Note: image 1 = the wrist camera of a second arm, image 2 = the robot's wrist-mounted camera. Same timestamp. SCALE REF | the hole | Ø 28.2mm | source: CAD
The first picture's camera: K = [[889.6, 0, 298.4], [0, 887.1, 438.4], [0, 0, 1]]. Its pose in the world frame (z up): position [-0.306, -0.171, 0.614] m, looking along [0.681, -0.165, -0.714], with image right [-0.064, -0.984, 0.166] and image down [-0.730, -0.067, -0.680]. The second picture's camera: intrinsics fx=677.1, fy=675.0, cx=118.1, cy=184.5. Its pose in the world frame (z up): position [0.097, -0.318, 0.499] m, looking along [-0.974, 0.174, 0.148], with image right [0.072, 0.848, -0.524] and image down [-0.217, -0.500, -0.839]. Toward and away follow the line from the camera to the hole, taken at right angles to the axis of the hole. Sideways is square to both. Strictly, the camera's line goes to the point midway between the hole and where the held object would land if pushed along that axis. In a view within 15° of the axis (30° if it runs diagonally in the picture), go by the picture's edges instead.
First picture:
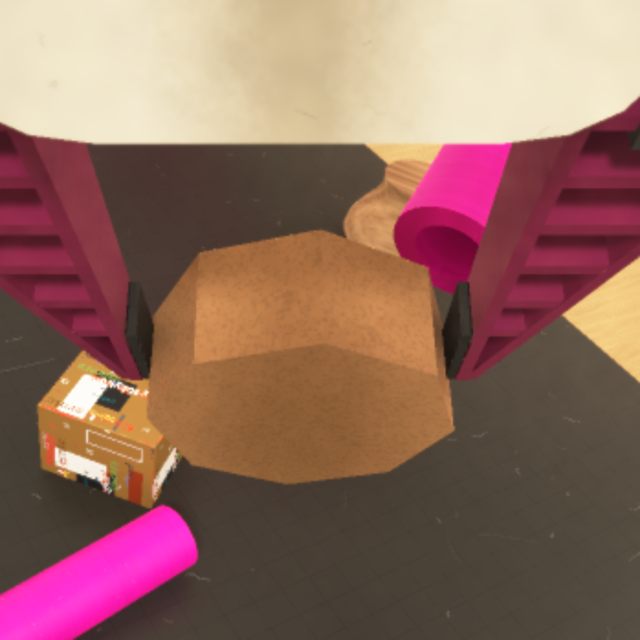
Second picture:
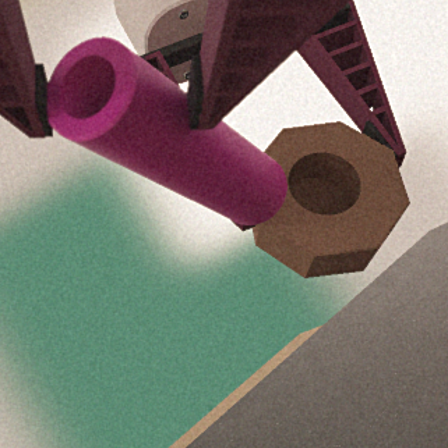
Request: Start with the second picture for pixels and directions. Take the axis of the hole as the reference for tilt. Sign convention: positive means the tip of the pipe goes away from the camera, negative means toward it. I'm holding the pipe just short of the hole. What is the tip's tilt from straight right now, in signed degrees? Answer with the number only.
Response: 19
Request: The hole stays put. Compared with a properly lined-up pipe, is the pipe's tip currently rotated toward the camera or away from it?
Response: The tip is rotated 19° away from the camera.
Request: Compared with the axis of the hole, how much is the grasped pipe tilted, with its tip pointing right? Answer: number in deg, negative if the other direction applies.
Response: +22
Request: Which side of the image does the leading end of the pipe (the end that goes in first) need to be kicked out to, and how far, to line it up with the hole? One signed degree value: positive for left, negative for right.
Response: 22°
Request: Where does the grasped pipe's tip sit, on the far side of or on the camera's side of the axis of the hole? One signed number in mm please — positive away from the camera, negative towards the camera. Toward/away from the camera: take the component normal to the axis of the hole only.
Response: -19
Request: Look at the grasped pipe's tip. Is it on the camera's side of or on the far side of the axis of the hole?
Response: Camera's side
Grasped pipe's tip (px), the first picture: [450, 254]
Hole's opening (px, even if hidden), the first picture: [306, 317]
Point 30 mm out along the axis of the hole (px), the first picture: [304, 206]
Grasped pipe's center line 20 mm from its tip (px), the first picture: [487, 189]
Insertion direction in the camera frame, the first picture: [0.01, 0.90, -0.43]
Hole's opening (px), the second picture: [324, 183]
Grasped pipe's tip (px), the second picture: [251, 189]
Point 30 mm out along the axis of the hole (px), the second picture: [339, 144]
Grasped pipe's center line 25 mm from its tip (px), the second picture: [224, 172]
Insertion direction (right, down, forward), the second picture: [0.09, 0.46, 0.88]
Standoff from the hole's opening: 14 mm
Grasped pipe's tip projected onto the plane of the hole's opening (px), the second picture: [248, 205]
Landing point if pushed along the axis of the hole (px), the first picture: [456, 308]
